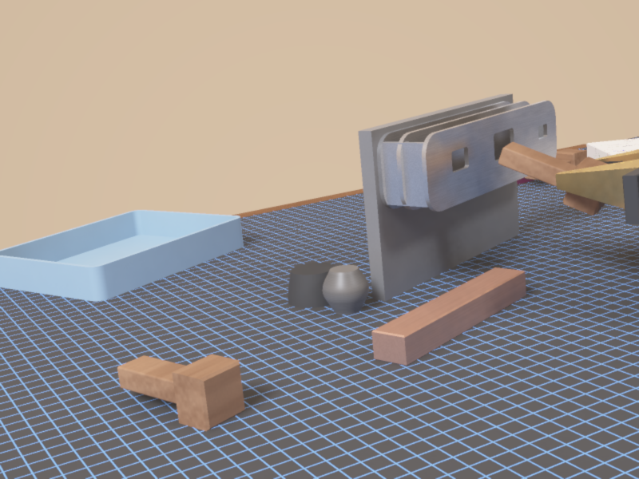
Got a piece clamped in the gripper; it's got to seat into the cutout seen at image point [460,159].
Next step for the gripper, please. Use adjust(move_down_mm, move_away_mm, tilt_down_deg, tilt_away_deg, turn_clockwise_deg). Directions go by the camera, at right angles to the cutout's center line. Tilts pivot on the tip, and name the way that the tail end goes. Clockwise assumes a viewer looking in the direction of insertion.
adjust(3.9, -20.9, -20, -15, 0)
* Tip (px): (504, 152)
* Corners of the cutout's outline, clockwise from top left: (451, 151), (467, 146), (469, 167), (452, 173)
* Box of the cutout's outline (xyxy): [451, 146, 469, 173]
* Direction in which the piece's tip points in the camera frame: [-0.85, -0.39, 0.36]
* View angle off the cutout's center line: 59°
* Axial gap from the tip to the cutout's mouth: 12.2 mm
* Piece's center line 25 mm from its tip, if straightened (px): (552, 153)
